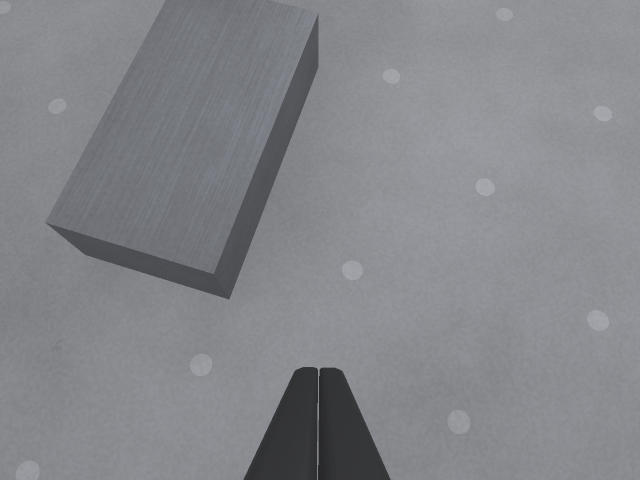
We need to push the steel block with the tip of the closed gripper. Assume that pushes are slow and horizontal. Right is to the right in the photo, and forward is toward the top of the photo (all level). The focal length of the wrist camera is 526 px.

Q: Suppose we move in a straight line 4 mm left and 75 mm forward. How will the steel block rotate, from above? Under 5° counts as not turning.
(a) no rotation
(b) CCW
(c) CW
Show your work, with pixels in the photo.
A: The push goes from (318, 378) to (299, 30).
In the photo, it goes mostly up.
The center of mass is at (202, 132). Projected to the push's height, it's at (200, 127).
The push's line passes right of the center of mass.
Pushing up, right of the center of mass, turns it counterclockwise.
Answer: b
